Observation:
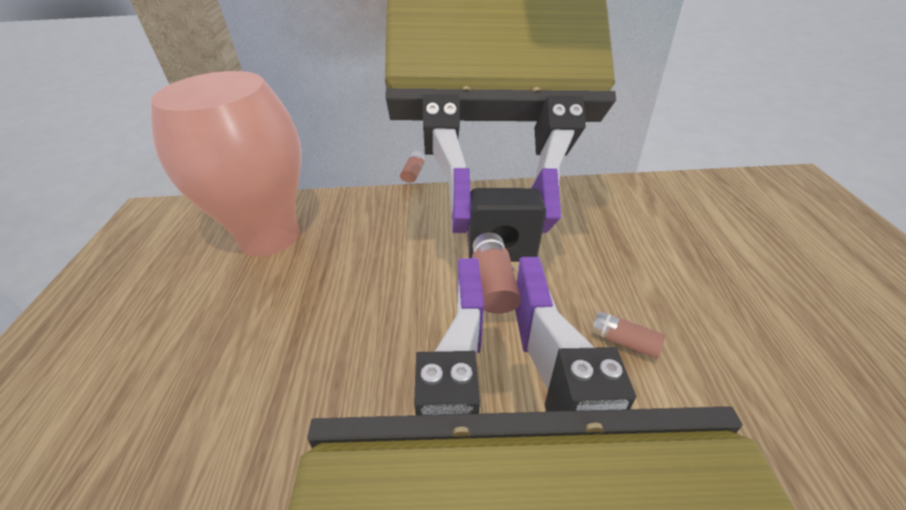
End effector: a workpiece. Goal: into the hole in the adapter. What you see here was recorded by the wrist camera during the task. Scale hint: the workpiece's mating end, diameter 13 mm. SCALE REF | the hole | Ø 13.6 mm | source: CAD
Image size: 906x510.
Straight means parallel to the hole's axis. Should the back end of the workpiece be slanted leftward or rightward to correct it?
It should be slanted leftward.
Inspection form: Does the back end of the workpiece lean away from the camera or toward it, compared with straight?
The back end leans 2° toward the camera.
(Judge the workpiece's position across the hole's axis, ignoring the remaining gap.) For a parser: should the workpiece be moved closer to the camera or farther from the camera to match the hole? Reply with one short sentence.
It should be moved farther from the camera.
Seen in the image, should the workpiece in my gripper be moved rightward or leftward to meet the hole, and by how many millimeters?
Rightward, 7.6 mm
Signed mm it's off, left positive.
7.6 mm
